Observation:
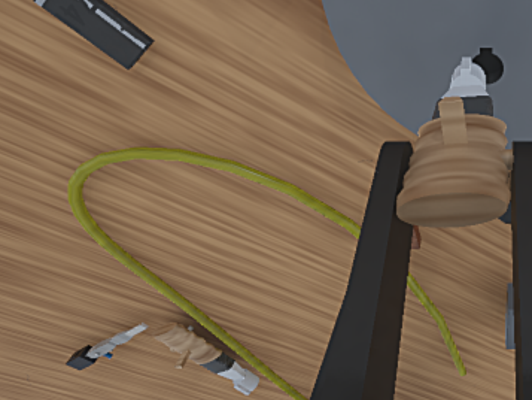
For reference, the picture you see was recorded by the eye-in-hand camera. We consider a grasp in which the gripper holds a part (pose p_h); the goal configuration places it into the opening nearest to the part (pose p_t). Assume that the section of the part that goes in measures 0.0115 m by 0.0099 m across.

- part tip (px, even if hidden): (468, 78)
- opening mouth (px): (486, 68)
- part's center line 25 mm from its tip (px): (464, 110)
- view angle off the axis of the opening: 25°
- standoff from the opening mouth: 11.7 mm
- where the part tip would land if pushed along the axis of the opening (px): (470, 61)
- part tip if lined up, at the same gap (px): (486, 85)
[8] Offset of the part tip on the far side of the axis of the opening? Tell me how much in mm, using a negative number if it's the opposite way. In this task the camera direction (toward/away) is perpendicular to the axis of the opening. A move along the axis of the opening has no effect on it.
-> -2.0
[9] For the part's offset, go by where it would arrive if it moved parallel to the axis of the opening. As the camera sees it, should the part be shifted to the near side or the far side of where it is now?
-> the far side
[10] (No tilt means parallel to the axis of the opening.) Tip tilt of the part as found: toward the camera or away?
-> As found, the tip is tilted 8° away from the camera.
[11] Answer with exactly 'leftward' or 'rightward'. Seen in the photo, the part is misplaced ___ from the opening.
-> leftward
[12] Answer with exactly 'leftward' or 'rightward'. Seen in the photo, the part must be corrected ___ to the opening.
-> rightward
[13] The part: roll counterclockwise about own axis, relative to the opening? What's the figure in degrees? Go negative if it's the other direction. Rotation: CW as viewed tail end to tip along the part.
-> +4
